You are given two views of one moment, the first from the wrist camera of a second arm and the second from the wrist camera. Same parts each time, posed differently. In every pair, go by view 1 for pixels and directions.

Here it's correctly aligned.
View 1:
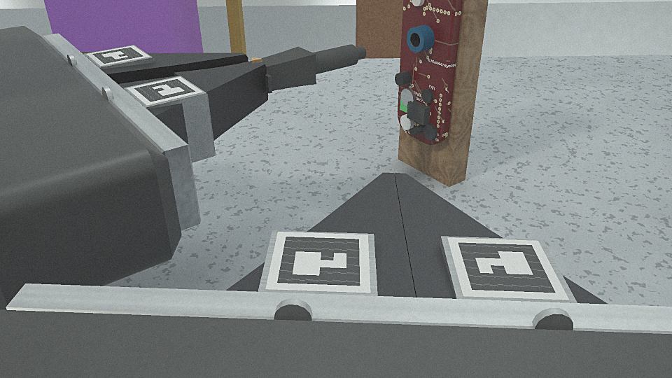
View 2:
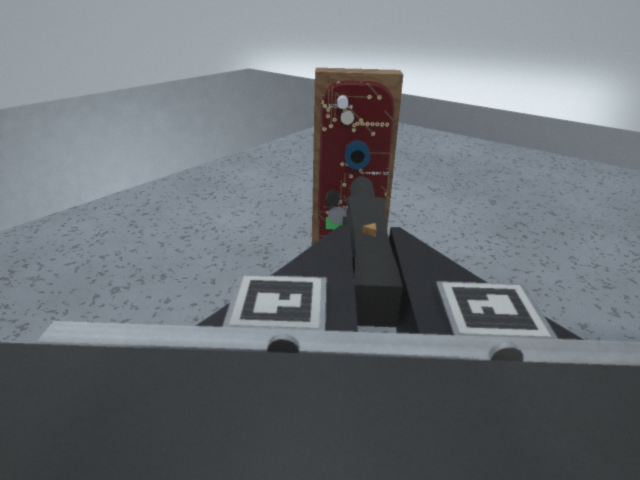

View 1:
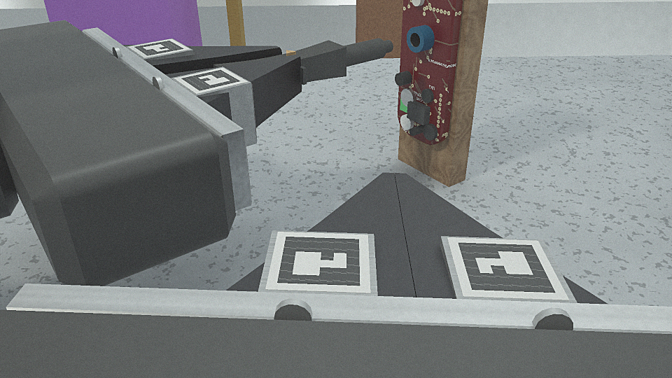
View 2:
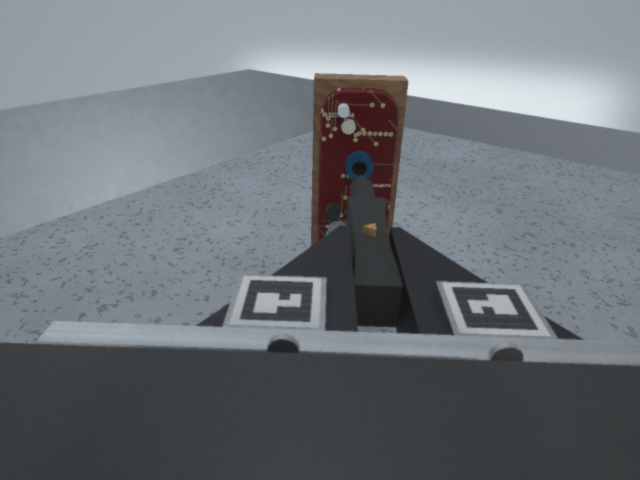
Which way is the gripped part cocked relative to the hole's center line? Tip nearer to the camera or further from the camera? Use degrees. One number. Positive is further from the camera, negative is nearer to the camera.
0
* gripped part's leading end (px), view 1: x=389, y=45
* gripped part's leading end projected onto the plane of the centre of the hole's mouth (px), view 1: x=414, y=40
